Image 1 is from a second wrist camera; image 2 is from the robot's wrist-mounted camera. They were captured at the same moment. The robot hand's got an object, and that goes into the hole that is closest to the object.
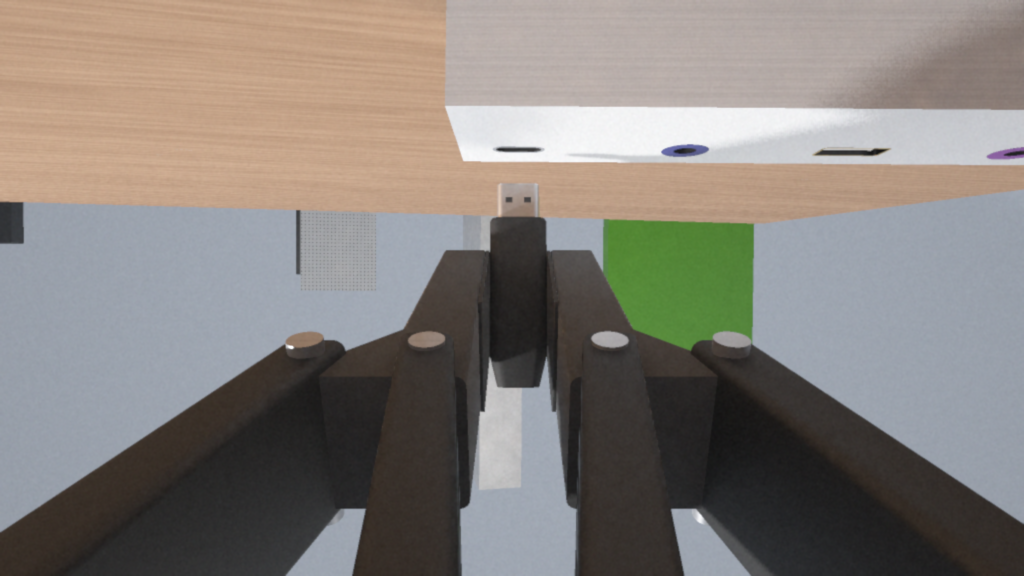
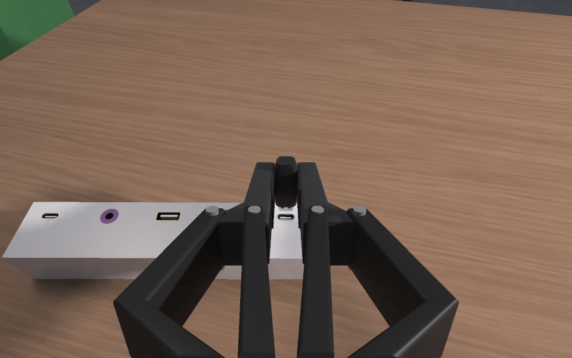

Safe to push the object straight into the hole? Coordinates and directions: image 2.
Yes. It's lined up and straight, so guide it straight in.
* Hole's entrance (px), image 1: (518, 149)
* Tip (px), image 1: (518, 184)
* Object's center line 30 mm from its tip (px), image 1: (518, 336)
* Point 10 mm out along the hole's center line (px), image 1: (518, 199)
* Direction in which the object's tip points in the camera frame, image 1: [0.00, -1.00, 0.06]
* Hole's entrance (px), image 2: (285, 216)
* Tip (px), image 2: (285, 209)
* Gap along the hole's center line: 6.9 mm
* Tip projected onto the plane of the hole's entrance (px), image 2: (285, 216)
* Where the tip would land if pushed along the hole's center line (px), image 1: (518, 149)
